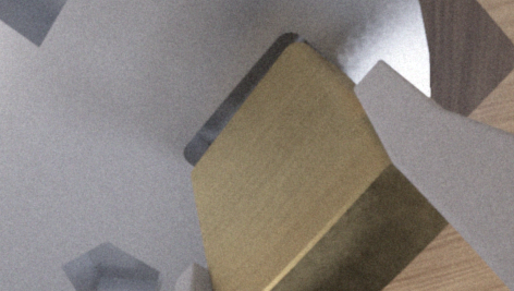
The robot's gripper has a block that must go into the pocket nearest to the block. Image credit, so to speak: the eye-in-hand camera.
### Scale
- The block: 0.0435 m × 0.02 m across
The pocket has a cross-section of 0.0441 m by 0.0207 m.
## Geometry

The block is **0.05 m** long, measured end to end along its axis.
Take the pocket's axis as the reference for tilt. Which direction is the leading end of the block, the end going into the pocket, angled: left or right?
left

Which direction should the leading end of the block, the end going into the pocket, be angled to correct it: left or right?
right

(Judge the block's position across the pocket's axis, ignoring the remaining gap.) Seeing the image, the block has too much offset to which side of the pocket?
The right

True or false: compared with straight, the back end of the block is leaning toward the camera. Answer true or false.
false

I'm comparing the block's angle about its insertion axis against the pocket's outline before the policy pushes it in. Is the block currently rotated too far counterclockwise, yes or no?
Yes.

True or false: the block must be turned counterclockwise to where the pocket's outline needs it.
False

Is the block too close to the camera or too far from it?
Too far

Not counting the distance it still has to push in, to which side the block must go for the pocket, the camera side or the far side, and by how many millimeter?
To the camera side, 1 mm.

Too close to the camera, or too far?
Too far.
